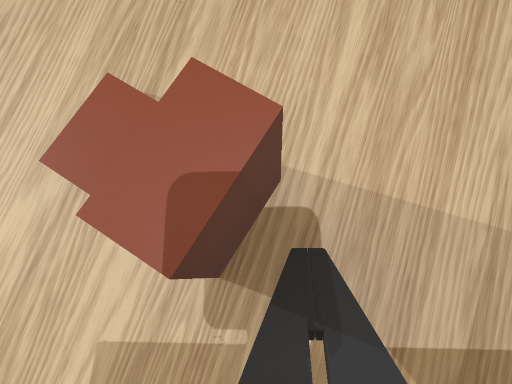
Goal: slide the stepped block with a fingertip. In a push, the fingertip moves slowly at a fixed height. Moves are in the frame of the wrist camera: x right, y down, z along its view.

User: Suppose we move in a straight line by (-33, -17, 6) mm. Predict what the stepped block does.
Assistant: It slides along with almost no turn.

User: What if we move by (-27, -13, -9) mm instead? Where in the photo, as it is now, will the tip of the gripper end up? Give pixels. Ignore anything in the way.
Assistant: (225, 214)
